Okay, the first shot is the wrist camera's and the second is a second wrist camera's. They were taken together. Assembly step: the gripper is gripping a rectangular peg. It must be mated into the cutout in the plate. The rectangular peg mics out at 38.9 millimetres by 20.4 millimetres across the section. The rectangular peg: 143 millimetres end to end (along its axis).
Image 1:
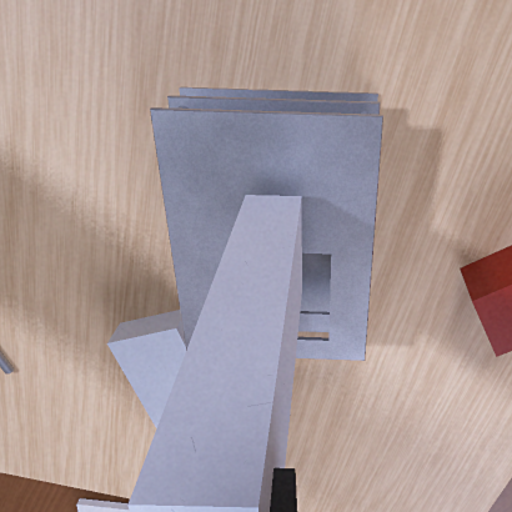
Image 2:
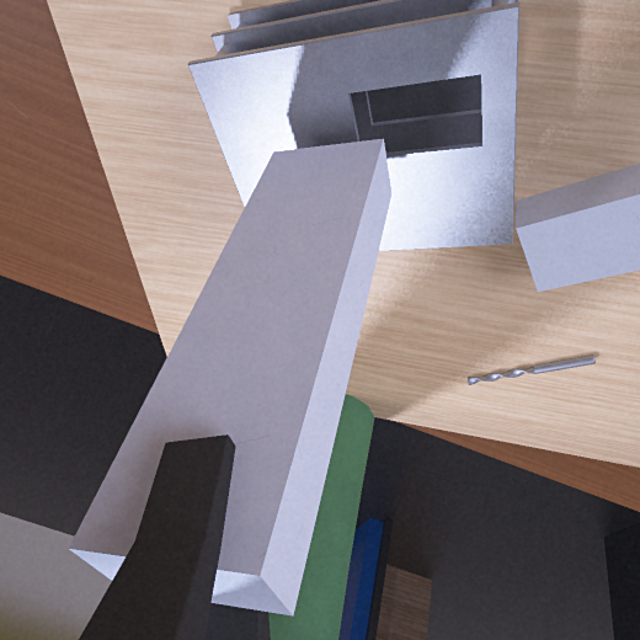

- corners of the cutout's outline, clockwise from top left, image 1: (273, 252), (331, 254), (328, 340), (276, 338)
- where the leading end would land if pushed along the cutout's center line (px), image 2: (339, 155)
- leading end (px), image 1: (275, 245)
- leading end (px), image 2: (333, 172)
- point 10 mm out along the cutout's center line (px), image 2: (412, 135)
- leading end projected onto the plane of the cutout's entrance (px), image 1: (278, 234)
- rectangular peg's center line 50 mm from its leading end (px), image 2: (299, 264)
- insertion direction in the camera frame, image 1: [0.03, -0.58, 0.81]
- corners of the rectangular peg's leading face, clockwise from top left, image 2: (273, 151), (383, 138), (392, 193), (289, 202)
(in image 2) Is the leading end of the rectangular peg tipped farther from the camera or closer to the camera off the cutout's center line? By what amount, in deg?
farther, 1 degree
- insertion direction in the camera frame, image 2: [0.21, -0.77, 0.60]
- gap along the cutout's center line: 11 mm
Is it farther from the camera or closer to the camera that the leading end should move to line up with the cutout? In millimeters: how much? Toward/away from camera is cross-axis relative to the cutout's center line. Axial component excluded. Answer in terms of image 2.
closer, 21 mm
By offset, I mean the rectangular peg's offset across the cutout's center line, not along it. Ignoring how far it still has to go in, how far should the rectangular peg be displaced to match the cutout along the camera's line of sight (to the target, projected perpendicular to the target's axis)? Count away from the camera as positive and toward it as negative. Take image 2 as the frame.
-21 mm
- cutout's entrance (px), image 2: (416, 120)
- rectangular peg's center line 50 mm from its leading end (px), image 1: (261, 311)
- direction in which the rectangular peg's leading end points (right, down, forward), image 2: [0.21, -0.76, 0.62]
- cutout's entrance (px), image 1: (302, 298)
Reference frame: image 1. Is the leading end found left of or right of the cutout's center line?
left
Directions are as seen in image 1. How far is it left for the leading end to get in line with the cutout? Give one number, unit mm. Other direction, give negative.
-15
